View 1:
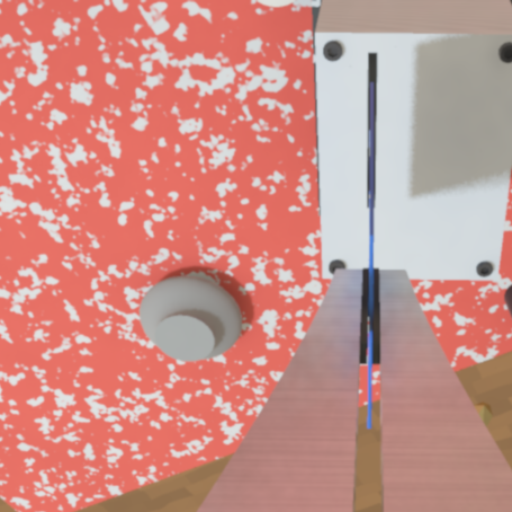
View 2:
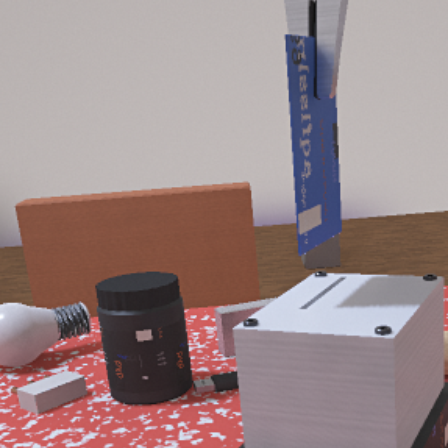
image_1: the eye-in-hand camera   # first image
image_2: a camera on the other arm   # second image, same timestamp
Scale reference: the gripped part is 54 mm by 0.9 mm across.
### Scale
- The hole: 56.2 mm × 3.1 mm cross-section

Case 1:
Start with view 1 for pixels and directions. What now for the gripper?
It's lined up and straight, so guide it straight in.
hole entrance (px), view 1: [371, 135]
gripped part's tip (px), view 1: [371, 165]
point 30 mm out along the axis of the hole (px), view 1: [371, 175]
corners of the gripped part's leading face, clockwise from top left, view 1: [370, 86], [373, 86], [371, 235], [368, 235]
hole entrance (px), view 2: [324, 291]
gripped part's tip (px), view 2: [321, 242]
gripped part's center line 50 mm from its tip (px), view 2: [315, 127]
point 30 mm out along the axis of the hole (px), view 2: [321, 227]
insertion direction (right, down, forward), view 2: [0.06, 0.94, 0.33]
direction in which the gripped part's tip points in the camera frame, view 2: [0.06, 0.94, 0.33]
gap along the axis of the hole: 23 mm
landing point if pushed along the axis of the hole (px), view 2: [324, 291]
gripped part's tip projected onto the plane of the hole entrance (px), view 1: [371, 135]
